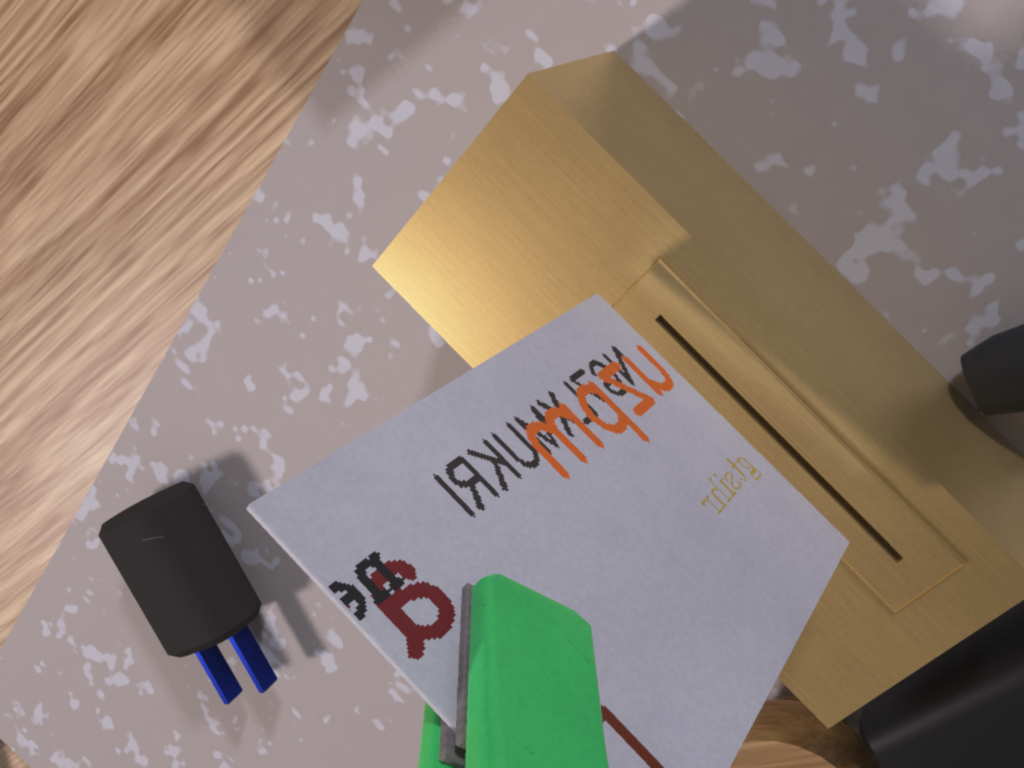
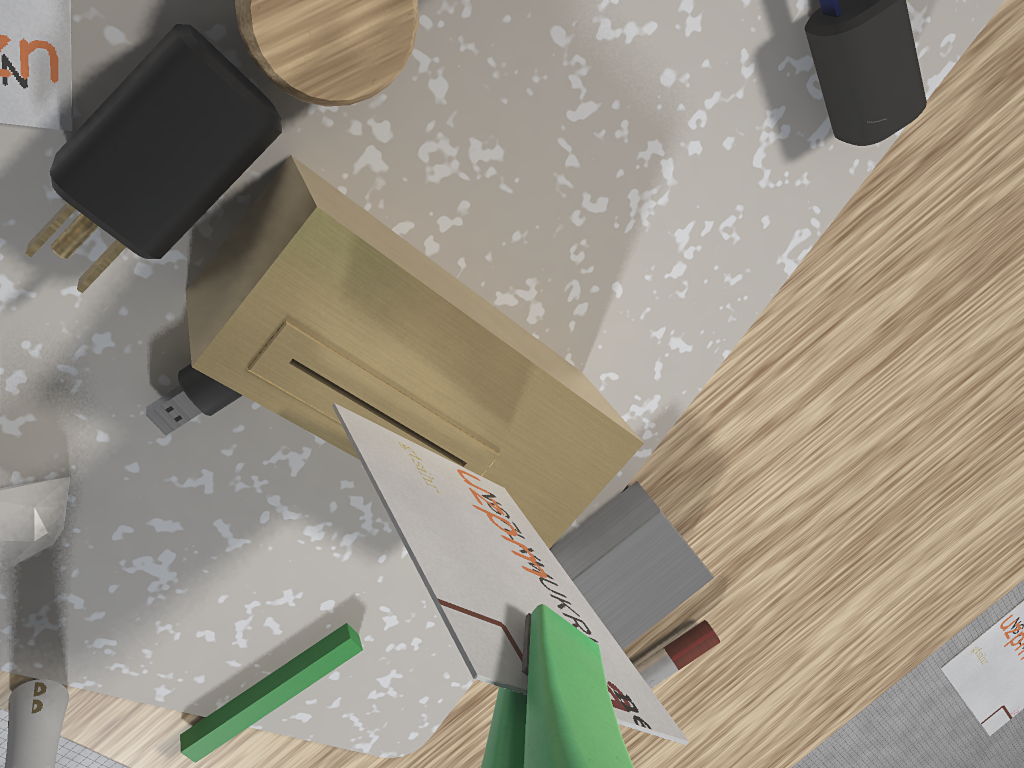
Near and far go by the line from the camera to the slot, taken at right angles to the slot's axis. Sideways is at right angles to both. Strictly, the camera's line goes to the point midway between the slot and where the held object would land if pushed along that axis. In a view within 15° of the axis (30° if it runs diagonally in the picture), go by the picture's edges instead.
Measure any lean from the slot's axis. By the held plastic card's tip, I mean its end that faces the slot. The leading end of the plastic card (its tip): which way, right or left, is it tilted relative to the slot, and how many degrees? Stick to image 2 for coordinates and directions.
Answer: Left, 4.2°
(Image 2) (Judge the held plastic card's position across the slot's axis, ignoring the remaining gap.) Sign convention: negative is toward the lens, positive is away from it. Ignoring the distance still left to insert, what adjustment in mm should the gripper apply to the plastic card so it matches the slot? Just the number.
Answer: -7.9
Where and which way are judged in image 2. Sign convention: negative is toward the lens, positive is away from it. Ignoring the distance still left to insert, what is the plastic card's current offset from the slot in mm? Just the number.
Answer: 7.9
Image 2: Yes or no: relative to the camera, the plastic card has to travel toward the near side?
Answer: Yes
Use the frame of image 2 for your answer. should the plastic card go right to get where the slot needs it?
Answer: no
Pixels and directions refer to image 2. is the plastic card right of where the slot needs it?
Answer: yes
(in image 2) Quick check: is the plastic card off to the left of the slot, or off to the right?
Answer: It's off to the right.
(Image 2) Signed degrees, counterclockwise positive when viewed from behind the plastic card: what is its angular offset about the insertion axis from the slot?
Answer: +2.4
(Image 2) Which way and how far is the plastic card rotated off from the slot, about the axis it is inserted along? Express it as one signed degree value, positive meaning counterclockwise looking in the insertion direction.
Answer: +2.4°
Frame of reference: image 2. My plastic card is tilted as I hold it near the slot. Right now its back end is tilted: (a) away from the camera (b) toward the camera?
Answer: a
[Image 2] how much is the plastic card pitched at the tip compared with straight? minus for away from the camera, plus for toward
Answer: +2.0°
